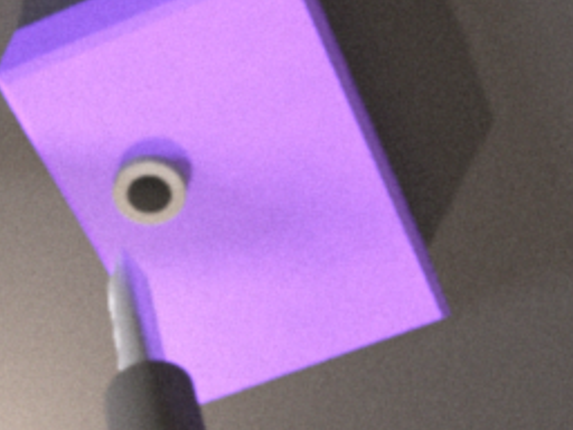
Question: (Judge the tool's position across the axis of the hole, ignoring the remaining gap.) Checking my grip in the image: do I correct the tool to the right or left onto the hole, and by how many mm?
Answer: Right, 3.4 mm
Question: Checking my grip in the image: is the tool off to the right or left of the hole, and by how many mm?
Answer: Left, 3.4 mm
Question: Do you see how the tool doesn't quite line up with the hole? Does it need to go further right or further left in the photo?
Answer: It needs to go further right.
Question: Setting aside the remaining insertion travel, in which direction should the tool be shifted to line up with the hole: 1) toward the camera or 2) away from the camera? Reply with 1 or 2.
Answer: 2
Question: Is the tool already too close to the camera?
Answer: Yes
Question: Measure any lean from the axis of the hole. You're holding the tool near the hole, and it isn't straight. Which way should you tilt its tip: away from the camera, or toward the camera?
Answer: toward
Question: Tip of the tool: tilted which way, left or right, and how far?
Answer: 10° to the left
